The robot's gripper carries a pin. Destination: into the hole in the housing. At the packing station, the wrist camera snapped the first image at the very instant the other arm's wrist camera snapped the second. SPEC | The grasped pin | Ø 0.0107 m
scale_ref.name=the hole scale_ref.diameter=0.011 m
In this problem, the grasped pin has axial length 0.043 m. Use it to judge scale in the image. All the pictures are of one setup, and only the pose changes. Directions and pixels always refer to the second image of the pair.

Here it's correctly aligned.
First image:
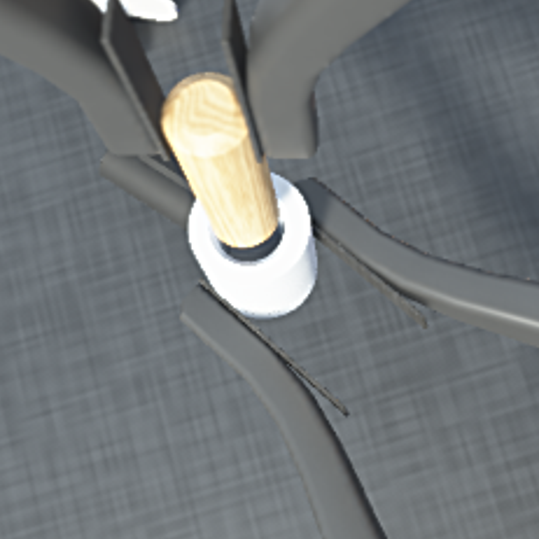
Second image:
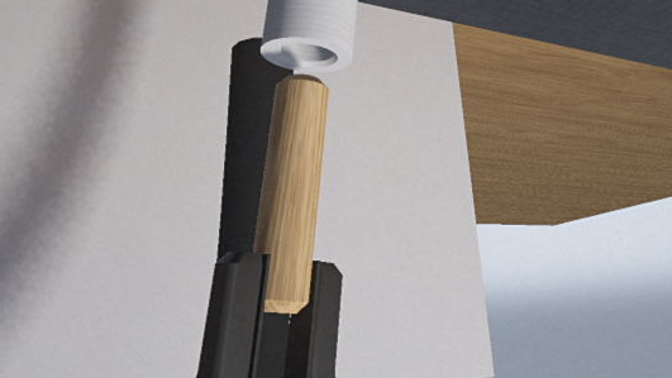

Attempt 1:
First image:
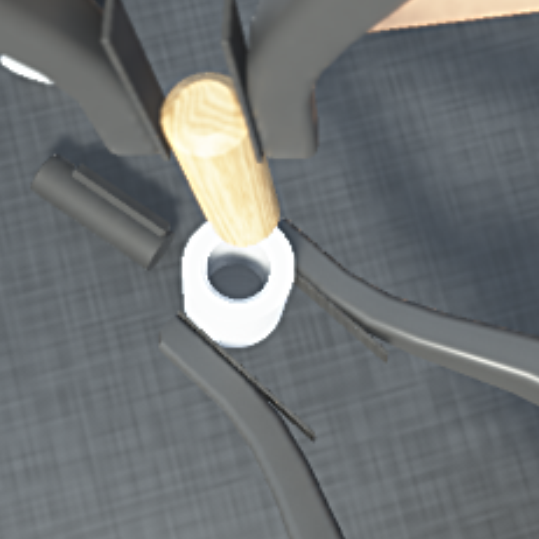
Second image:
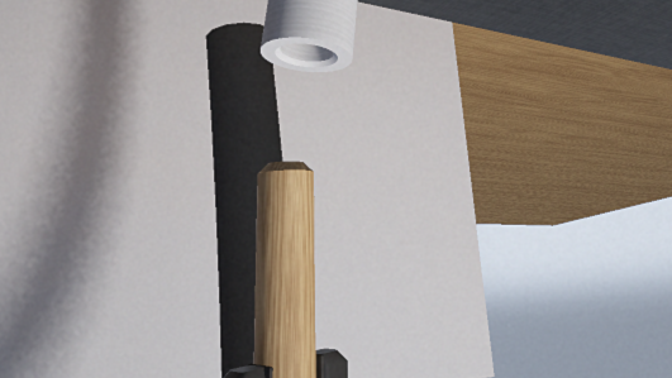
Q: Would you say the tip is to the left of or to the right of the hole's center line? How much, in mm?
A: Left, 2 mm
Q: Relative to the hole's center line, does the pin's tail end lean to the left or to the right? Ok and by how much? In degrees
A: Right, 7°
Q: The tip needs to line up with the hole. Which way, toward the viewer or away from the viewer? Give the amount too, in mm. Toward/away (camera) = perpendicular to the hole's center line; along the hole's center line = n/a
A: Toward, 2 mm
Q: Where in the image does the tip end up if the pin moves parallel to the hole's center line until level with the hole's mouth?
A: (299, 58)
